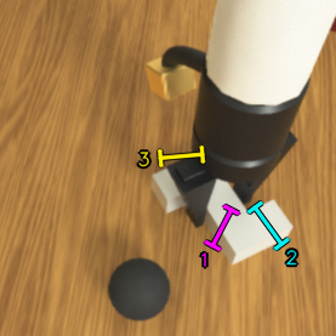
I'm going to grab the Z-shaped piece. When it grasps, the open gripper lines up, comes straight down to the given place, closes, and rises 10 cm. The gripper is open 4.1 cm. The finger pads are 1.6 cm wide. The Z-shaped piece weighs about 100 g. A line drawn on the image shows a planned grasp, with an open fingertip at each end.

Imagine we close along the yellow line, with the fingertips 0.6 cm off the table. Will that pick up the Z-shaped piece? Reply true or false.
false
